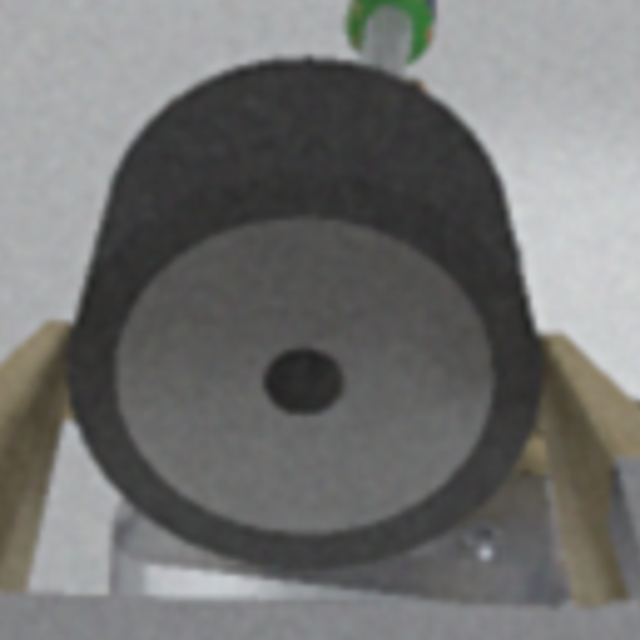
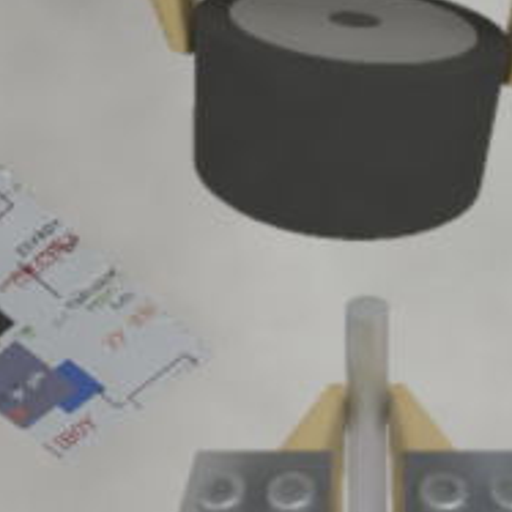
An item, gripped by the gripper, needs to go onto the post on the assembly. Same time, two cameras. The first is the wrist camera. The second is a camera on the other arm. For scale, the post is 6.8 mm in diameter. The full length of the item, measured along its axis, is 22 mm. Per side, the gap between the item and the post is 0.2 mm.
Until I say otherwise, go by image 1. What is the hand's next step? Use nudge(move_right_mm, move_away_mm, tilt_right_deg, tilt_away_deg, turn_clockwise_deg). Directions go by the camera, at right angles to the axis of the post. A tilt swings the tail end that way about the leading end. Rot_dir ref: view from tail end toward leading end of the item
nudge(4.4, 1.8, -7, -4, 0)
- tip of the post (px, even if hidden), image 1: [363, 167]
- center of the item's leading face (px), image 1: [306, 238]
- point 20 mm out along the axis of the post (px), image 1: [347, 252]
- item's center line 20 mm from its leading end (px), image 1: [304, 369]
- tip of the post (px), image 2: [367, 307]
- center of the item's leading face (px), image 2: [339, 164]
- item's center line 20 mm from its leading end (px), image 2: [353, 31]
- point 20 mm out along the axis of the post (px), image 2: [367, 186]
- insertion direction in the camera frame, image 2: [0.00, 0.94, 0.35]
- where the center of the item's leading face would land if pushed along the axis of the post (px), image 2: [340, 298]
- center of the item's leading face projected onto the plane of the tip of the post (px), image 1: [329, 145]

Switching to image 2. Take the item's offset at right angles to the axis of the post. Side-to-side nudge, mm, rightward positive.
4.0 mm

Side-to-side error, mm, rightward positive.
-4.0 mm
